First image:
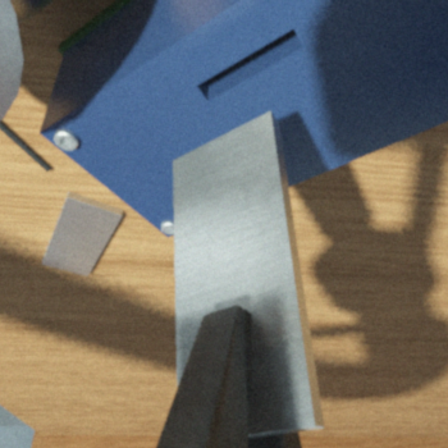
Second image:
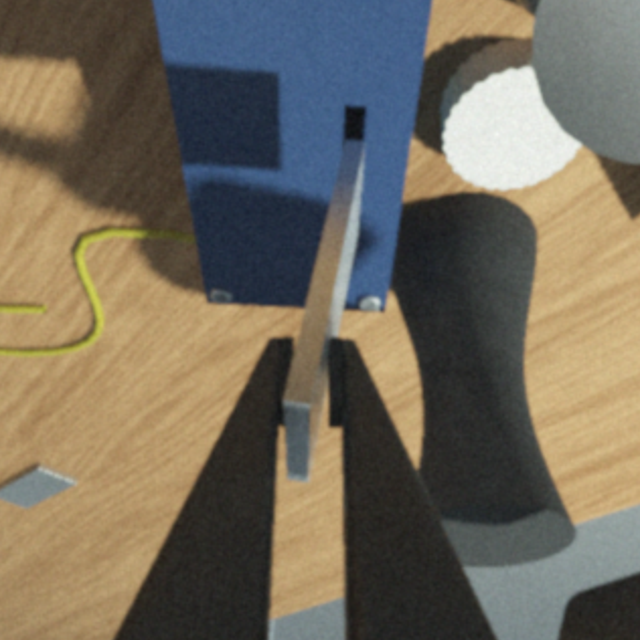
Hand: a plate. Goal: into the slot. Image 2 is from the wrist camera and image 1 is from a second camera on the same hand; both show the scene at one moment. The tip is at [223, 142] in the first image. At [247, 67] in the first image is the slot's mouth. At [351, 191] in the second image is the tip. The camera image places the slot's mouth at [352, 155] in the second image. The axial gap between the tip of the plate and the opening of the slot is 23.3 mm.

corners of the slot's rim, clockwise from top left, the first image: [196, 85], [293, 28], [302, 47], [208, 101]
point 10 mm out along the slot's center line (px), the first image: [248, 92]
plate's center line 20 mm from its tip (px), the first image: [229, 211]
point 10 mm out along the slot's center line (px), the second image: [351, 180]
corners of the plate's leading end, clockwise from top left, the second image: [345, 139], [365, 141], [357, 236], [339, 234]
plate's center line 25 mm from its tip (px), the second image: [335, 268]
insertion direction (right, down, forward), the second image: [0.05, -0.81, 0.58]
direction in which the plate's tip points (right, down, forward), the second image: [0.17, -0.80, 0.57]
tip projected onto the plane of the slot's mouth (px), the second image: [353, 130]
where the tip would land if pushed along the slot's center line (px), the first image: [223, 81]
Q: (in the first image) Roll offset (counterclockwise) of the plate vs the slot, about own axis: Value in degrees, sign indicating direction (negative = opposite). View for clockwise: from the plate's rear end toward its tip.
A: 0
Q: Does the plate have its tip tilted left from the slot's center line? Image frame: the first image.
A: yes
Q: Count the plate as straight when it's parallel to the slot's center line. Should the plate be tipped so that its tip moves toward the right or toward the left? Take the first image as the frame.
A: Its tip should move toward the right.
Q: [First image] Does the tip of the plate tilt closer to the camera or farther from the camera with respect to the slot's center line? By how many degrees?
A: 6° closer
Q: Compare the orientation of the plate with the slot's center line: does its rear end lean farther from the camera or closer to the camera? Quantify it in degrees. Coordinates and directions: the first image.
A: 6° farther
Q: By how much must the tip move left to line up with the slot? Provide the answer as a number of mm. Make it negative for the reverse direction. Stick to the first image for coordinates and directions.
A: -6.4
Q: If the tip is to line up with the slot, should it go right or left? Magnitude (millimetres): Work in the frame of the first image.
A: 6.4 mm right
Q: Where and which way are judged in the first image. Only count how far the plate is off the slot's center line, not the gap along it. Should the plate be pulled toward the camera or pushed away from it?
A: pulled
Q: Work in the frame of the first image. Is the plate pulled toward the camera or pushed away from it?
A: pushed
